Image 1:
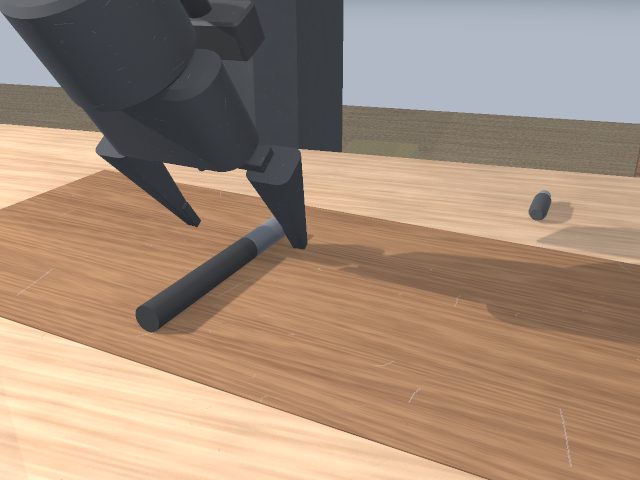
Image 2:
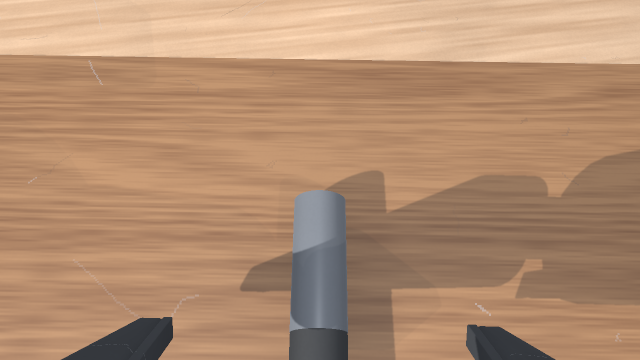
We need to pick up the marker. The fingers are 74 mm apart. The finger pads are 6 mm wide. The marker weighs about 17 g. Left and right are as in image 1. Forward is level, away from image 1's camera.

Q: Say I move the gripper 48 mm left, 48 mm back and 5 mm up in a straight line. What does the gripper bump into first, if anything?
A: Nothing
